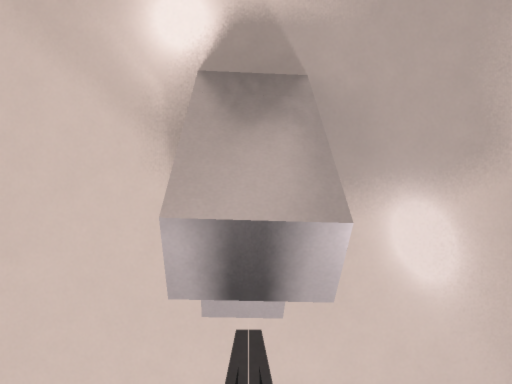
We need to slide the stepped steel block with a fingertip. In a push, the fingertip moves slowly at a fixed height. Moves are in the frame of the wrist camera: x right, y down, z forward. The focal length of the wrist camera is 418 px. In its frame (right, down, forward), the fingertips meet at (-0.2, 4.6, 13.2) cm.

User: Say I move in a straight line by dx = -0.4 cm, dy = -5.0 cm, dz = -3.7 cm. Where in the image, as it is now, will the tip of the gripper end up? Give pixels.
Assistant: (227, 175)

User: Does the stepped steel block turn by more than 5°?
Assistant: No.
